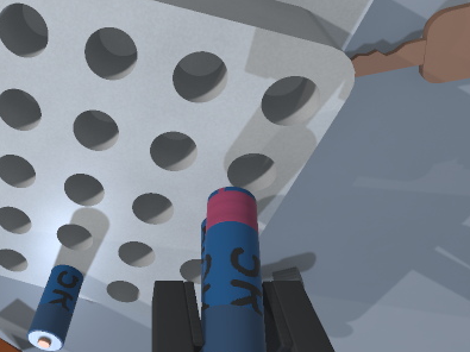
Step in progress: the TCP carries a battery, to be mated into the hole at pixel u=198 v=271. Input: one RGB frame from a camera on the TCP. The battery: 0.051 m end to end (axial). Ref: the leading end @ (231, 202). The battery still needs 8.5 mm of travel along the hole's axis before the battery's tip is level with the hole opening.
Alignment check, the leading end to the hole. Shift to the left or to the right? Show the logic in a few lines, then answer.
Leading end at (231, 202), hole at (198, 271)
Gap along the axis ≈ 8.5 mm
Pushed straight in, it lands at (230, 185)
Its miss has a component of 33.1 px to the right
Scale that way ≈ 2.91 px/mm
Offset = 33.1 / 2.91 = 11.4 mm
Answer: left

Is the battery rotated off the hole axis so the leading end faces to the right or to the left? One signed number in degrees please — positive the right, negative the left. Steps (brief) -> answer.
Leading end at (231, 202)
30 mm back along its center line: (231, 288)
If it were straight, that would be at (238, 281)
The difference has a component of 6.2 px to the left
At about 4.23 px/mm, that's 6.2 / 4.23 = 1.5 mm
Its tail end leans asin(1.5 / 30) = 3° that way, so its leading end points to the right
Answer: 3

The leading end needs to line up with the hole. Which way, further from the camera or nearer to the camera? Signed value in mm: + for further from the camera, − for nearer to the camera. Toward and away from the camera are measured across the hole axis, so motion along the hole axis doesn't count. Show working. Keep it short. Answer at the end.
Leading end at (231, 202), hole at (198, 271)
Gap along the axis ≈ 8.5 mm
Pushed straight in, it lands at (230, 185)
Its miss has a component of 86.0 px nearer to the camera
Scale that way ≈ 2.03 px/mm
Offset = 86.0 / 2.03 = 42.4 mm
Answer: 42.4

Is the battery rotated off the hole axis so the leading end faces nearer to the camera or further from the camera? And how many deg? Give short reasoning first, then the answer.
If it were straight, the battery would be seen about 40° from end-on
It's seen about 46° from end-on
Its tail end leans 46 - 40 = 6° further from the camera, so its leading end points nearer to the camera
Answer: nearer, 6 degrees

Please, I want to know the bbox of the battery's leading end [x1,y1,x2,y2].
[207, 185, 256, 218]

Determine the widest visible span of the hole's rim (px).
39 px

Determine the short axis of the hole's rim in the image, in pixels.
25 px

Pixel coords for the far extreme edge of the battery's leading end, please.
(231, 218)

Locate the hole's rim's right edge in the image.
(218, 272)

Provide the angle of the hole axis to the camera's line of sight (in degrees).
50 degrees
